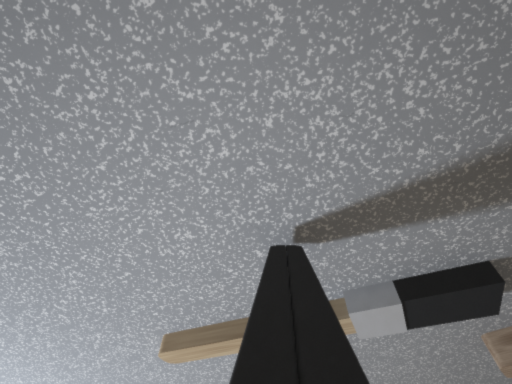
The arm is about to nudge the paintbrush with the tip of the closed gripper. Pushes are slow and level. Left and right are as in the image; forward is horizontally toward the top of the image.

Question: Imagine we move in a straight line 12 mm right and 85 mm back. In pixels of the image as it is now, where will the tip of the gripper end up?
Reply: (295, 338)

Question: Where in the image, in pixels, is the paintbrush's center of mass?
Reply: (326, 320)

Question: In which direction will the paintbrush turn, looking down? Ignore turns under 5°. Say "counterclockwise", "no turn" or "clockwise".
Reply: counterclockwise
